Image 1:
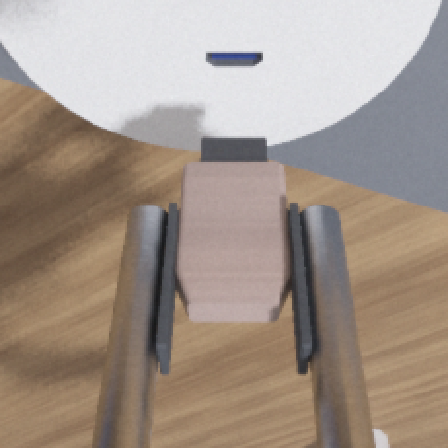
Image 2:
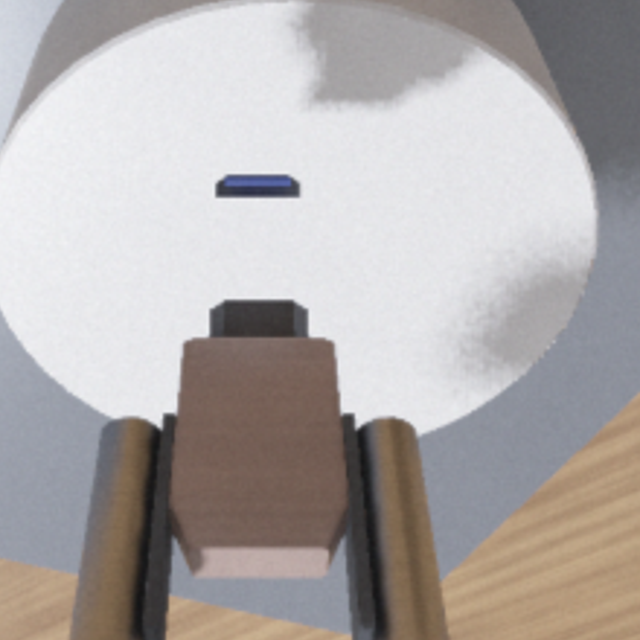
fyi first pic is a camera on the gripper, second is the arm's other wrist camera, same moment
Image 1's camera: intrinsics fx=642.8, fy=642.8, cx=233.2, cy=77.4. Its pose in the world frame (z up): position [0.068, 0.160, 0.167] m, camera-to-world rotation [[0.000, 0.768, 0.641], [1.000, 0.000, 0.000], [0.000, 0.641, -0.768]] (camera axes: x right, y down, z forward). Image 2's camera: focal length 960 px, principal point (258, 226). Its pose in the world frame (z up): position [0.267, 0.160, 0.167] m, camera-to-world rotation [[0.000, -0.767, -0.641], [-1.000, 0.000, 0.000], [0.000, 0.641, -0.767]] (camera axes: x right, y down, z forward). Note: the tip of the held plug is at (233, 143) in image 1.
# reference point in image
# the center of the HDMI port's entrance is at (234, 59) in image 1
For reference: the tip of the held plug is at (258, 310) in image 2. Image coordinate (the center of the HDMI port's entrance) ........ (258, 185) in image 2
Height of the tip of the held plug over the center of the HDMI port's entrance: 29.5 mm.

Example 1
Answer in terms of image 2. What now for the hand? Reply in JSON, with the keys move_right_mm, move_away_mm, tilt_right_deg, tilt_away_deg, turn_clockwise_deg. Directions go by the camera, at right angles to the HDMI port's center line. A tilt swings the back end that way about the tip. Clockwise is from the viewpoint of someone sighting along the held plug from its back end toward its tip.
{"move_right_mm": -0.1, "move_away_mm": 0.0, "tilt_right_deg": 0, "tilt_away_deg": 0, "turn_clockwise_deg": 0}
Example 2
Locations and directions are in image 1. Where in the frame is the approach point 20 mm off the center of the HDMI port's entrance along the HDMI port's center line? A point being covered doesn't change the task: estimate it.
(234, 113)
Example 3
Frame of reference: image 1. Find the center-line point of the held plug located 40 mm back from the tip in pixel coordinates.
(233, 312)
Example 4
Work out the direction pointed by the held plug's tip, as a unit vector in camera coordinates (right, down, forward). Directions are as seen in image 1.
[0.00, -0.64, 0.77]
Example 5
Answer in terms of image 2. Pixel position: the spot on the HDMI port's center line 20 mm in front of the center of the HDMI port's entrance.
(257, 265)
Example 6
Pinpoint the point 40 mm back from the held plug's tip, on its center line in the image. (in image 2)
(258, 562)
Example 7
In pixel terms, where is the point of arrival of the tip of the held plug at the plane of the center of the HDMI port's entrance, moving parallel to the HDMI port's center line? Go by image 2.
(258, 185)
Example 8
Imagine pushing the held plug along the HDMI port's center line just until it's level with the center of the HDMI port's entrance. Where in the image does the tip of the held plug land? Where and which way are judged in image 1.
(233, 59)
